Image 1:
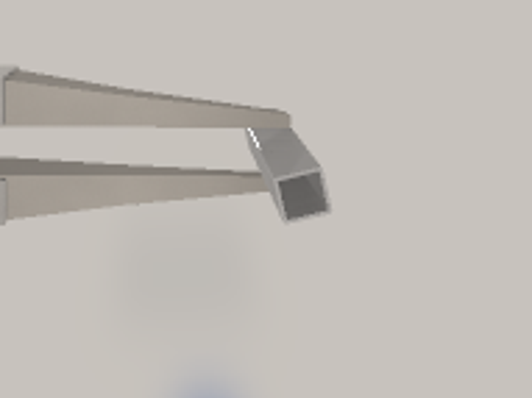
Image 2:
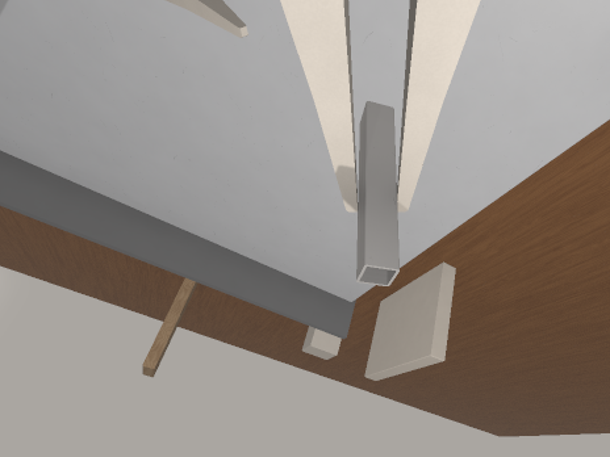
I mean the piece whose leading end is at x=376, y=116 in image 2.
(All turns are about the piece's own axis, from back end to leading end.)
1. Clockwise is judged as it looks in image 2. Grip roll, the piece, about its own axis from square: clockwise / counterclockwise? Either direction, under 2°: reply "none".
clockwise

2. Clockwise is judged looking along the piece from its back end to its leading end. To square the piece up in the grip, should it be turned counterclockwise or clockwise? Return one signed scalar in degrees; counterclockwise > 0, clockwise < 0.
16
